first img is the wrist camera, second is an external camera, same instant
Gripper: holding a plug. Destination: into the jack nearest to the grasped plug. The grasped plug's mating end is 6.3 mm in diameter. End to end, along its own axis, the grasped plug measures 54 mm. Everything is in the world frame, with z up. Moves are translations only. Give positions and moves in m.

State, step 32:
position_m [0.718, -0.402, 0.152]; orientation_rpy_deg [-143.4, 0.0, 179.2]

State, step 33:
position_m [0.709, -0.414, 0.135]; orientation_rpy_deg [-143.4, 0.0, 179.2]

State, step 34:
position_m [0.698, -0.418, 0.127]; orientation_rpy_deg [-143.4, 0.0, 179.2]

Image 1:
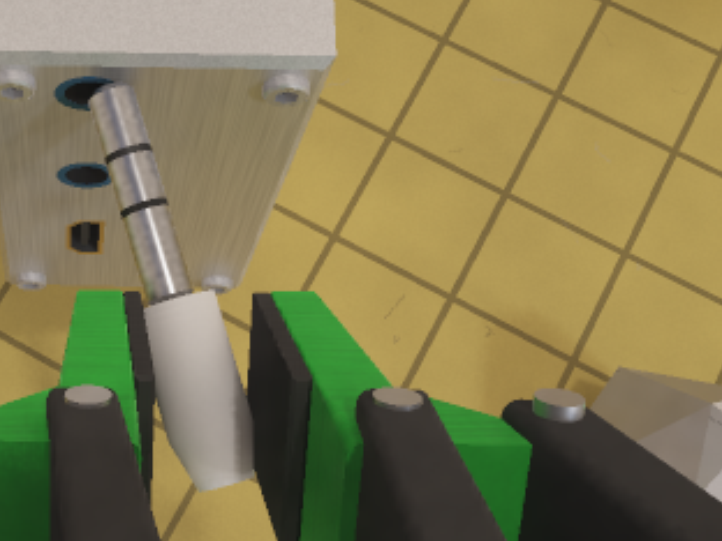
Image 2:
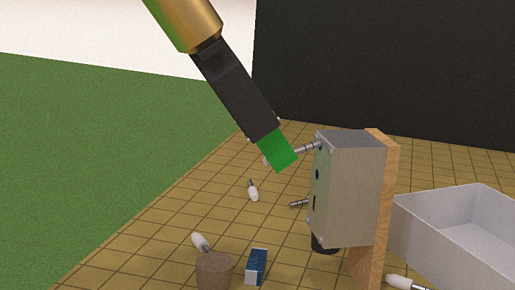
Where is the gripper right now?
[0.698, -0.418, 0.127]
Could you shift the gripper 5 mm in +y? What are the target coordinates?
[0.698, -0.413, 0.127]
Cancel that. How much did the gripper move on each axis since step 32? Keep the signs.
[-0.020, -0.016, -0.025]
